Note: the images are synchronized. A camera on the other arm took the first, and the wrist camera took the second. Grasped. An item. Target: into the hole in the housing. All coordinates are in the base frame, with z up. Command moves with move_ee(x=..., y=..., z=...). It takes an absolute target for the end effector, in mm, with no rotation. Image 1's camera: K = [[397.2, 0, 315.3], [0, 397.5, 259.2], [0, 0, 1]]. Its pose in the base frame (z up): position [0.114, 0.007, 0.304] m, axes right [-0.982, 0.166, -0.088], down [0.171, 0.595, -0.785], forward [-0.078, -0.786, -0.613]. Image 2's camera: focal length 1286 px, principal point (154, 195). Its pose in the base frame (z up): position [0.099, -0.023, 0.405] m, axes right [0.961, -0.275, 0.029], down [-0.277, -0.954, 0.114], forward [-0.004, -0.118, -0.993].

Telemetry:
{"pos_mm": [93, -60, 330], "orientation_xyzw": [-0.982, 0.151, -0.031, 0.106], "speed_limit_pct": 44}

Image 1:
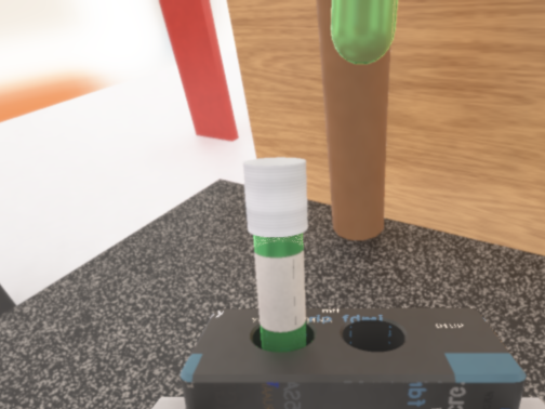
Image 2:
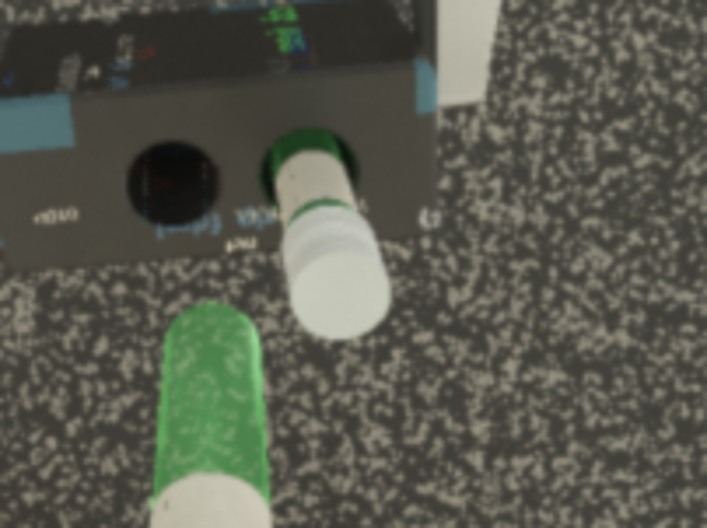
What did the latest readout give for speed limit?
44%
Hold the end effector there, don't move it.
move_ee(x=93, y=-60, z=330)
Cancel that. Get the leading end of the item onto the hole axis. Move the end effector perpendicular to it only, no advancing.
move_ee(x=88, y=-64, z=328)
